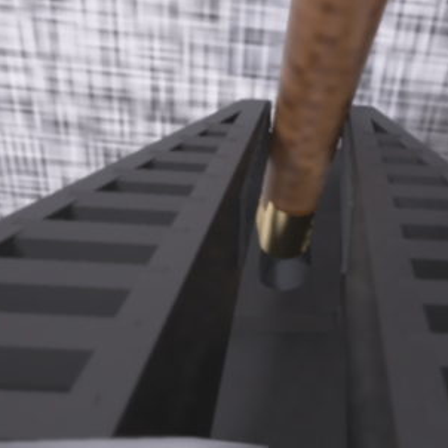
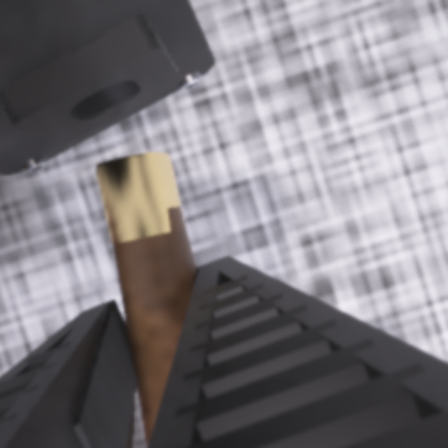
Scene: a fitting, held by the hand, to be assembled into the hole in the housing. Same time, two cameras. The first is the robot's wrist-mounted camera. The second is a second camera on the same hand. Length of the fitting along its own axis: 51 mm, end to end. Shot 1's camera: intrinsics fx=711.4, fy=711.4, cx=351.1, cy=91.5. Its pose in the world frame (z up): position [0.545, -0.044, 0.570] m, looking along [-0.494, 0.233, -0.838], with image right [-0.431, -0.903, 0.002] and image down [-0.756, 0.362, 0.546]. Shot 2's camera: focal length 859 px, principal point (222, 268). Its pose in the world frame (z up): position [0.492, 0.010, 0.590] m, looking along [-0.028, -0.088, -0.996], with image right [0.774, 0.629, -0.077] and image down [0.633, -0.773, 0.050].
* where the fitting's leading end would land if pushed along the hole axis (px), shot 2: (102, 100)
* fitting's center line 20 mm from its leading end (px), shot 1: (303, 141)
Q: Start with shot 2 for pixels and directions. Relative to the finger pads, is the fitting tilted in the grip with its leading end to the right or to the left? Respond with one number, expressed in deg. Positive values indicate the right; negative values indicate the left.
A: 9
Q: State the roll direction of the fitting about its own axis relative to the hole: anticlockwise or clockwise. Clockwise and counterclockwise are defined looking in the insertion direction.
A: anticlockwise
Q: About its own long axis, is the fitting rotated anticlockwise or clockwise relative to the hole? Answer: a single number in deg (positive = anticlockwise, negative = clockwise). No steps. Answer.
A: 12
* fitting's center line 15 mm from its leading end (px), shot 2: (157, 273)
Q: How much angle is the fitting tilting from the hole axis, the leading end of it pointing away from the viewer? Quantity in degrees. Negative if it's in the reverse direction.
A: -3
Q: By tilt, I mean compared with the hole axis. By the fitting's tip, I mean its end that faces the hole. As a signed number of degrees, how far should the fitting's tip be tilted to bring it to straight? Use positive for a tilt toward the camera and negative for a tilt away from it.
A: -3°
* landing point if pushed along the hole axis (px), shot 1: (285, 268)
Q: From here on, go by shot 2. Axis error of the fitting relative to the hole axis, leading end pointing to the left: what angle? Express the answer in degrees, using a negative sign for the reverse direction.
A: -15
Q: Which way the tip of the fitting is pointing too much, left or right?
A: It points too much to the right.
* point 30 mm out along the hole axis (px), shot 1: (269, 126)
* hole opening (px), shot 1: (285, 260)
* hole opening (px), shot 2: (105, 101)
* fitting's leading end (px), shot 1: (280, 233)
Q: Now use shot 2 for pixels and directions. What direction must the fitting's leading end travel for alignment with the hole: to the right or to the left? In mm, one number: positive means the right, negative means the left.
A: 0.3
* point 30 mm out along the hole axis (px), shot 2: (210, 306)
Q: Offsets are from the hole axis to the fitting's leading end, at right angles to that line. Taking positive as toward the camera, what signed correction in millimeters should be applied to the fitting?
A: -1.8 mm
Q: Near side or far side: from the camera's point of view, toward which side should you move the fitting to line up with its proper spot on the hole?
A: Far side
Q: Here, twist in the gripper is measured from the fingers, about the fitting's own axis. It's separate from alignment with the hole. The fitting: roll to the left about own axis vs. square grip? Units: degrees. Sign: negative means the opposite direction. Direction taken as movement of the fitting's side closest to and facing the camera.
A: 12
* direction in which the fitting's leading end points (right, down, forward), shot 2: [-0.21, -0.98, -0.04]
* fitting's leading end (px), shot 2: (132, 159)
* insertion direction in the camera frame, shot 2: [-0.46, -0.89, -0.01]
